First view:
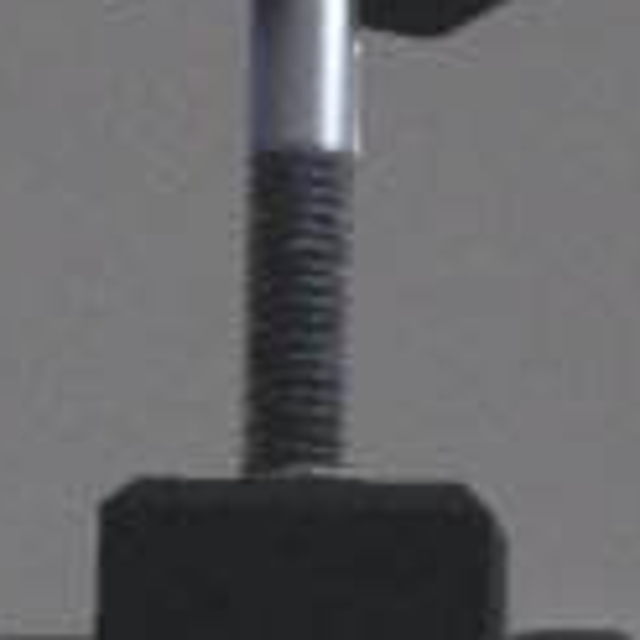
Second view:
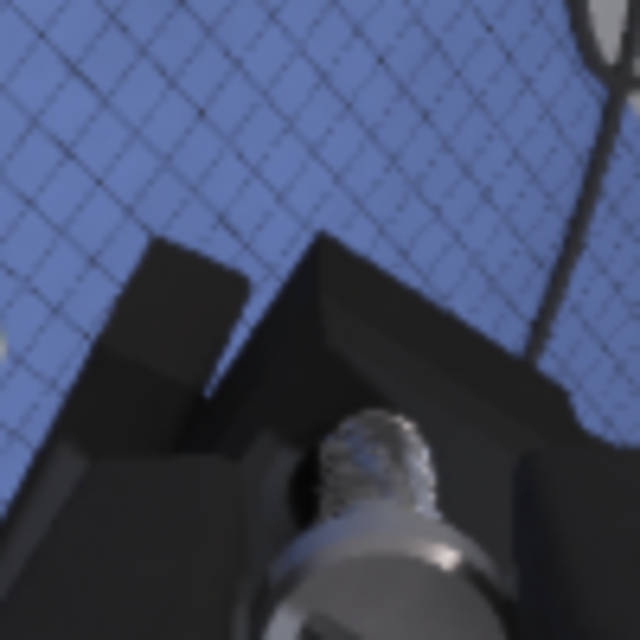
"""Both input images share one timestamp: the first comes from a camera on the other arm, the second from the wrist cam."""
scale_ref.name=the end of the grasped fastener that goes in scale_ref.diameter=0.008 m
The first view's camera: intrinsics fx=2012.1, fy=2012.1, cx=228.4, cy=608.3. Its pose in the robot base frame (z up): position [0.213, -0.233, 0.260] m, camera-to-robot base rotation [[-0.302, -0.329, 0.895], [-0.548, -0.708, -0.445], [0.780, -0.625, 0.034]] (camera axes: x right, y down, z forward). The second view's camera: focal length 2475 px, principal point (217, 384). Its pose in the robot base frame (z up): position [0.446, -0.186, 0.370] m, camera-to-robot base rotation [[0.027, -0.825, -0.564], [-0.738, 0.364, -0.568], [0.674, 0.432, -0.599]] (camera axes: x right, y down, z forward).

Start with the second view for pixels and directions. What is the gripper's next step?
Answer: Move the grasped fastener 2.2 mm to the left and 3.2 mm further from the camera. Then slide it straight in.
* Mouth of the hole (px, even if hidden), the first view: (285, 496)
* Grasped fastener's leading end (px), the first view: (292, 480)
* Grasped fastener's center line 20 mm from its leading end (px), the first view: (299, 200)
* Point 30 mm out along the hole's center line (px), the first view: (299, 65)
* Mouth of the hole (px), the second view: (346, 502)
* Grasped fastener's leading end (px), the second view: (374, 464)
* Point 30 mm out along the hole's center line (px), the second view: (350, 638)
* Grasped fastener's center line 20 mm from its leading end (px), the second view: (378, 543)
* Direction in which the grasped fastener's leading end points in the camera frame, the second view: [0.05, -0.22, 0.97]
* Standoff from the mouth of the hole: 1.5 mm
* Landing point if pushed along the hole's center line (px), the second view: (374, 458)
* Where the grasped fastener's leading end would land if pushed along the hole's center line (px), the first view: (291, 501)
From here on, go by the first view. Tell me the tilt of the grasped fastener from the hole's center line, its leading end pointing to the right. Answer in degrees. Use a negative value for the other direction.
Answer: 0
